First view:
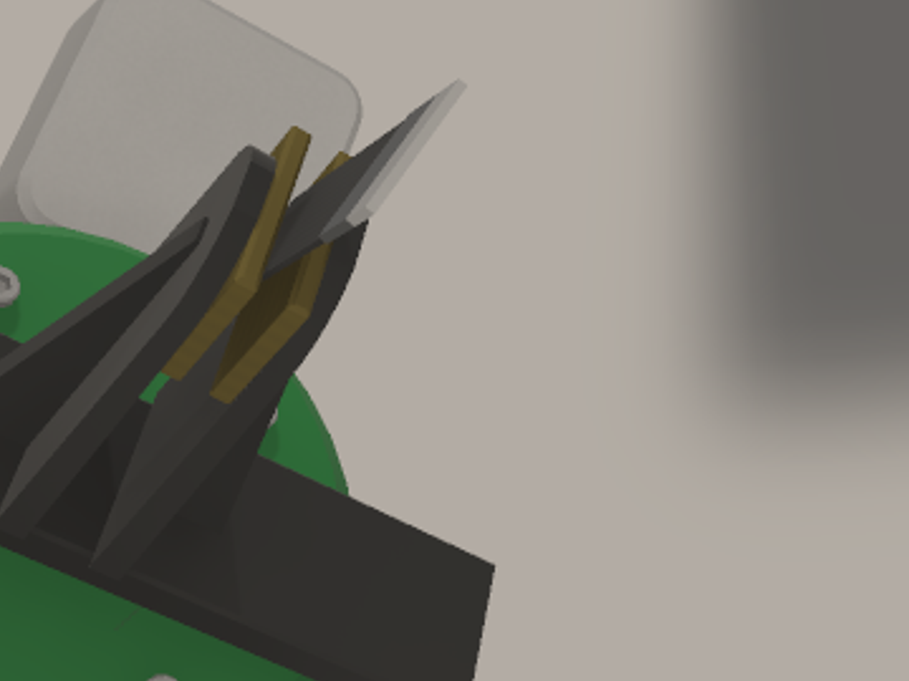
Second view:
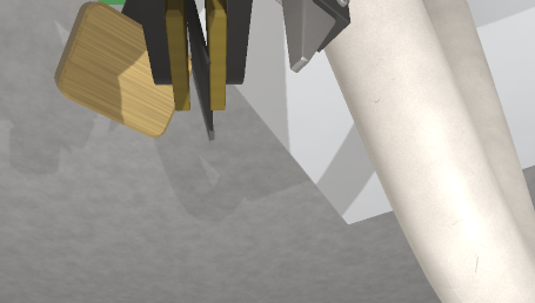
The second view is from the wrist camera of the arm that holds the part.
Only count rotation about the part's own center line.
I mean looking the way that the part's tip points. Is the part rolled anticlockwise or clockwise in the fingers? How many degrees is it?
anticlockwise, 12 degrees
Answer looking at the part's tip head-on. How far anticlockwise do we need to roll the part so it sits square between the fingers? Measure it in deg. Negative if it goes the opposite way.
12
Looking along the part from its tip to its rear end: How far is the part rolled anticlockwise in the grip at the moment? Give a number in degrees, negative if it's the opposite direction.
-12
